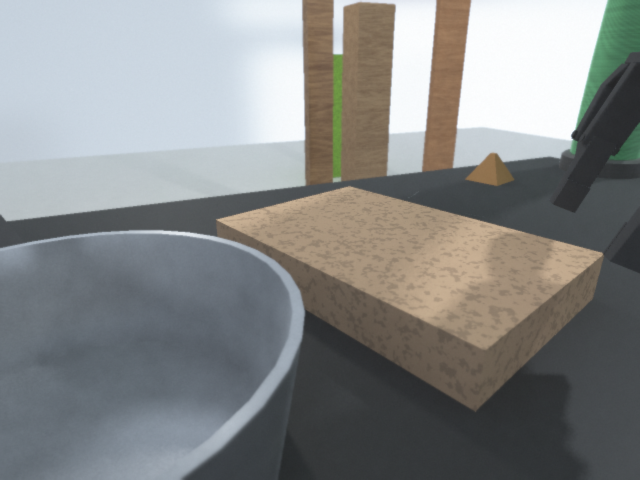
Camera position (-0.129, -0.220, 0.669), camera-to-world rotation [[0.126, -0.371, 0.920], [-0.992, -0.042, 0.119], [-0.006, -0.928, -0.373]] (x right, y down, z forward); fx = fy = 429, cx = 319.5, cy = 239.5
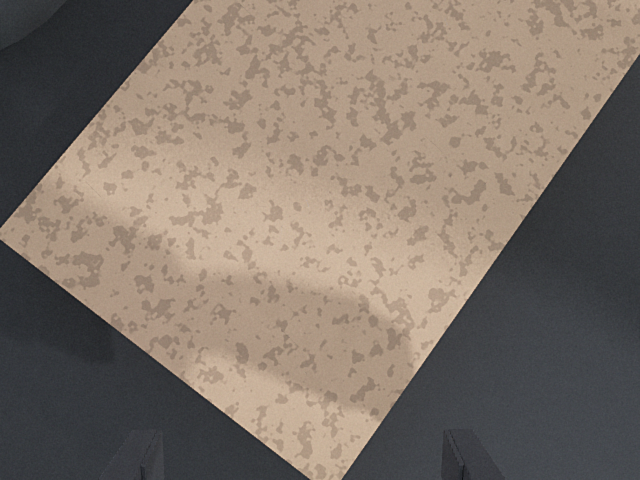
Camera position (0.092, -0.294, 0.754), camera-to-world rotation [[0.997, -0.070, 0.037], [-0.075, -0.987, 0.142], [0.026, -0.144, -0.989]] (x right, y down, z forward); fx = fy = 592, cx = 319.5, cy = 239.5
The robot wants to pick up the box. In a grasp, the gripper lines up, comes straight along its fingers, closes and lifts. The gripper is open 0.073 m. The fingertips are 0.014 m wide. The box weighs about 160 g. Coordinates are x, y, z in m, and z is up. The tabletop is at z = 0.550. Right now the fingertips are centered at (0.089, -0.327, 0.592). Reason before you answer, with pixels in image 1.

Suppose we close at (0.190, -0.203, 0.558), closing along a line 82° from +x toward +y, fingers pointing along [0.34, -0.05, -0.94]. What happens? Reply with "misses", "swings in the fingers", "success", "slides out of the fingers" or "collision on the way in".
Open fingertips: (306, 216) and (398, 223)
Their height above the table: 0.008 m
Way in: a finger hits the box at (408, 206).
Answer: collision on the way in
